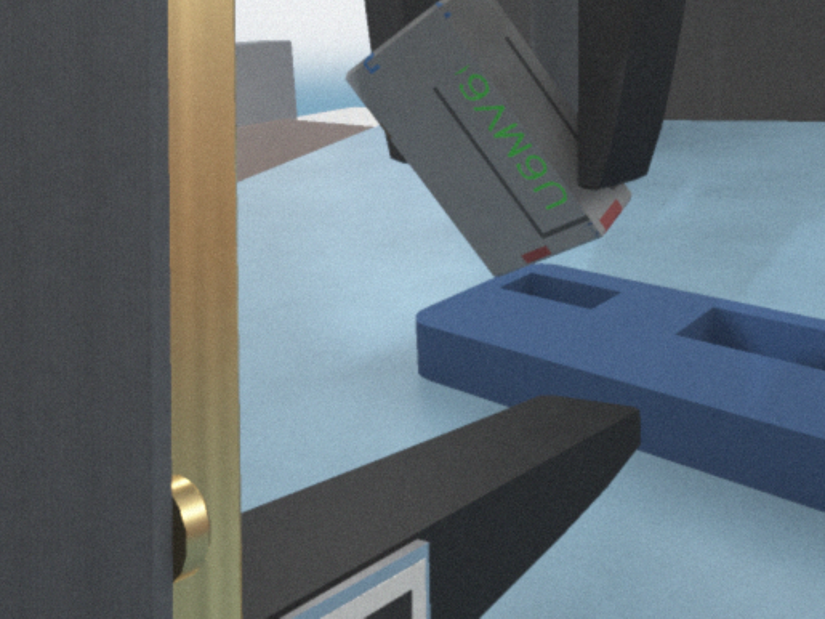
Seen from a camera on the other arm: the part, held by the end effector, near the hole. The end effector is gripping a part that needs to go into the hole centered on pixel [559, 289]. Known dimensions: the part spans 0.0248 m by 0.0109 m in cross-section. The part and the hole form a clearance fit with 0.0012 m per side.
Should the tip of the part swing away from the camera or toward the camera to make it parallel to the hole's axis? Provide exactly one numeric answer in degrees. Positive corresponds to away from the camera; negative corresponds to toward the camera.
-1
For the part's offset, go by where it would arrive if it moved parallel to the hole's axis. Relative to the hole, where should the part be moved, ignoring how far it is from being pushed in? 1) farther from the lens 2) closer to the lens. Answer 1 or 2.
1
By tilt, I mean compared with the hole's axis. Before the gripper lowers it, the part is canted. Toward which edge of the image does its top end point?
Left
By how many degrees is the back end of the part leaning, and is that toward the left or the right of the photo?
34°, toward the left.
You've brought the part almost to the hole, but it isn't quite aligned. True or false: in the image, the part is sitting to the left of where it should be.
False
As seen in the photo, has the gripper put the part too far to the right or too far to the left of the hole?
It has put it too far to the right.
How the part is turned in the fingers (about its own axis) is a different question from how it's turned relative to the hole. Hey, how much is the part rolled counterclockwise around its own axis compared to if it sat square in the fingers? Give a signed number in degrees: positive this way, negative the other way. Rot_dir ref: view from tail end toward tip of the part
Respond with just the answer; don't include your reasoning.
5
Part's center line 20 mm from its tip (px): [489, 137]
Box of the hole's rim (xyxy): [498, 272, 622, 309]
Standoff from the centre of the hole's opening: 32.8 mm
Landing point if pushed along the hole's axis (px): [567, 432]
